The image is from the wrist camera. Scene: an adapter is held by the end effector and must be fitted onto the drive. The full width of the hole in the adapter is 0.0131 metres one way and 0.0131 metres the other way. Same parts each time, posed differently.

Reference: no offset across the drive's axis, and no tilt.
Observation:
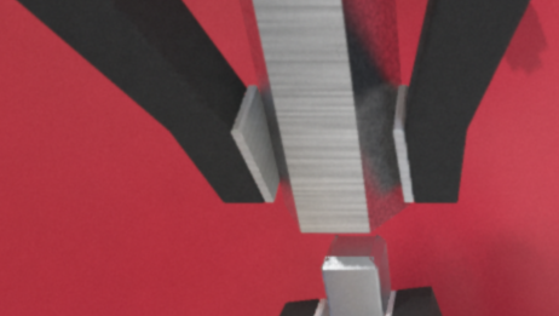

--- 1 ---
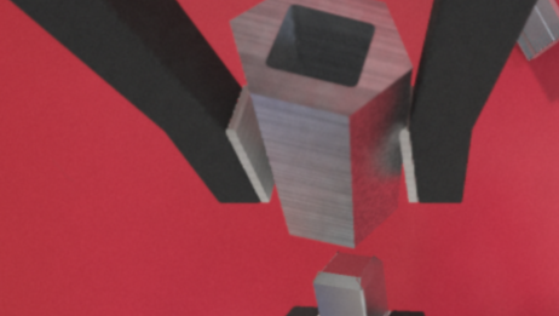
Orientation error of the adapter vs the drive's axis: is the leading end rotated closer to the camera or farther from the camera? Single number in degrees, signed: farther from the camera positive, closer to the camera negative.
33.2
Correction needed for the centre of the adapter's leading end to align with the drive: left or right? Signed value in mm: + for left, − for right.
0
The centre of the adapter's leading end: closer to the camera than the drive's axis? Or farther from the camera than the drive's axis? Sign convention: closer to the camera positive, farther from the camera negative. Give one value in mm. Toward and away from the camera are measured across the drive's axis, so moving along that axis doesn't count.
-2
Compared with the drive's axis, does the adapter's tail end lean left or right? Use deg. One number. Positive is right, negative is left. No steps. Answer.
1.8
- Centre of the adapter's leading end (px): [336, 195]
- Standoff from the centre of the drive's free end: 17 mm

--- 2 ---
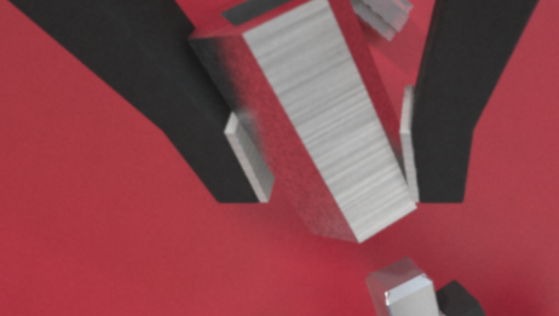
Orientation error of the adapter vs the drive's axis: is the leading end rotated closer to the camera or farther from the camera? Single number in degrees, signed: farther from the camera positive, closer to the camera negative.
2.9
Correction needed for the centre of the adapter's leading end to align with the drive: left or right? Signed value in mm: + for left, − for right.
-2
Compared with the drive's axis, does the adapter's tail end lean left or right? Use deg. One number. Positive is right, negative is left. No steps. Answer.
-8.8
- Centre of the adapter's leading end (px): [366, 202]
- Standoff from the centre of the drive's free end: 21 mm

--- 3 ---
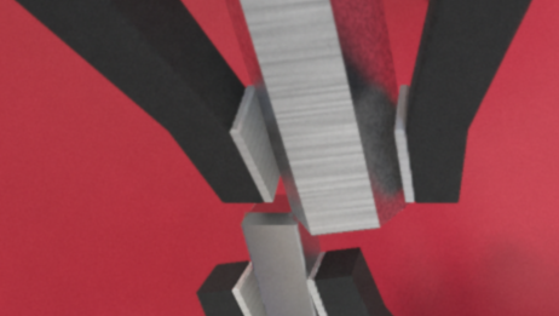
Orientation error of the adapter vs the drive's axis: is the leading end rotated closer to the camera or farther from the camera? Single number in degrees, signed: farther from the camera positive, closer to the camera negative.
-3.0
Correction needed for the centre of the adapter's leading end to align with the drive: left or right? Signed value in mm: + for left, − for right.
16
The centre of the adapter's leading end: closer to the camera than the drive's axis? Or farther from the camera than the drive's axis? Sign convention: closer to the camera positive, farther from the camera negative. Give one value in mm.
11
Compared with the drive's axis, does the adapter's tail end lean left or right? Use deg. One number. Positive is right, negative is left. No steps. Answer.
-5.1
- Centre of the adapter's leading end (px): [354, 206]
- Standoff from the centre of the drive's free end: 2 mm

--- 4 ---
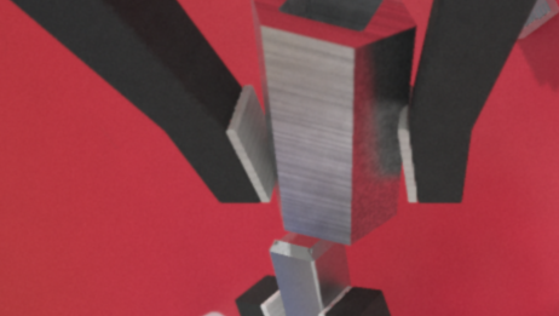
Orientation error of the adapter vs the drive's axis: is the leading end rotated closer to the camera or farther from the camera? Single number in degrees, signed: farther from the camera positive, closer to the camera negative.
17.3
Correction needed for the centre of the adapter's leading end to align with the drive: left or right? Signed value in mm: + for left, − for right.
8
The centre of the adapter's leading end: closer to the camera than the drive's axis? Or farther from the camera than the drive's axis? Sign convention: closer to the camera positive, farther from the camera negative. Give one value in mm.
7
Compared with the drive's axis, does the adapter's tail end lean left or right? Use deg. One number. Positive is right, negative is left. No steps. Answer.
5.5
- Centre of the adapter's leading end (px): [335, 201]
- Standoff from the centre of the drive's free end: 11 mm

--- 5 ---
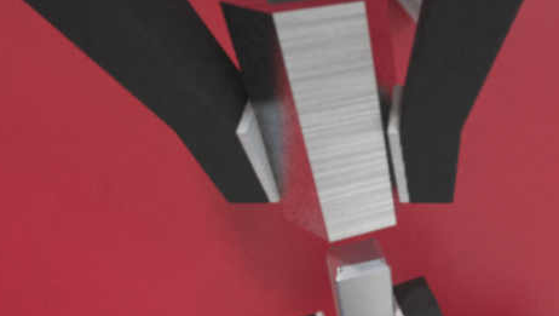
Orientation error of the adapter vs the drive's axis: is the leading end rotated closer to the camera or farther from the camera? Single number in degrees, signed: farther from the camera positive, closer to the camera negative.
3.8
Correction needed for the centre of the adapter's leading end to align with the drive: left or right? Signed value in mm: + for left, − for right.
0
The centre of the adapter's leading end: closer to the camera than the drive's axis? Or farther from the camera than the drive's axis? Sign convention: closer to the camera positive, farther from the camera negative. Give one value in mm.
0
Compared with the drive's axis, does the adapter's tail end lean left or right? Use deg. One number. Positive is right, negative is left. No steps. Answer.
-3.3
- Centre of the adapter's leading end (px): [350, 204]
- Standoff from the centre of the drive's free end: 13 mm

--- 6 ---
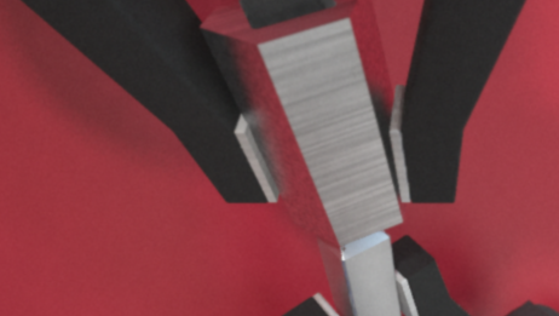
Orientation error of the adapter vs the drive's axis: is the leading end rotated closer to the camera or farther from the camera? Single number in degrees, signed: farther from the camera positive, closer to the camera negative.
3.2
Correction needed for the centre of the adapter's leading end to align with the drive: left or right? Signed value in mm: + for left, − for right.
2
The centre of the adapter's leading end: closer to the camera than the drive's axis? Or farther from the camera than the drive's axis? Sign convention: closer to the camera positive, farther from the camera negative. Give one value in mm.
0
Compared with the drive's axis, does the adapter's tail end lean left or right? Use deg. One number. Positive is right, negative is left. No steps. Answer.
-6.4
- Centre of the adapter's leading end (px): [355, 201]
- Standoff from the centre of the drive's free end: 7 mm

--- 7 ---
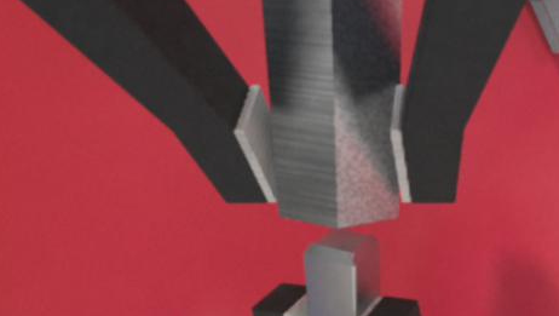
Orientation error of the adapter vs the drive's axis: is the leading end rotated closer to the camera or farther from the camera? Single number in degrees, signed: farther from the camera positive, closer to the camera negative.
-7.2
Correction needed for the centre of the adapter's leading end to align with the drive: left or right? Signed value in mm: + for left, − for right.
0
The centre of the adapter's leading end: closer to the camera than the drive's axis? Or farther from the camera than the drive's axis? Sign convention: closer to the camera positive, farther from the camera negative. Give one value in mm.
0
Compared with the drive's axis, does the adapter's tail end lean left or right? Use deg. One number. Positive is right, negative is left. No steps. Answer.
0.8
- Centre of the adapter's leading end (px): [341, 207]
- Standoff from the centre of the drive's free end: 8 mm
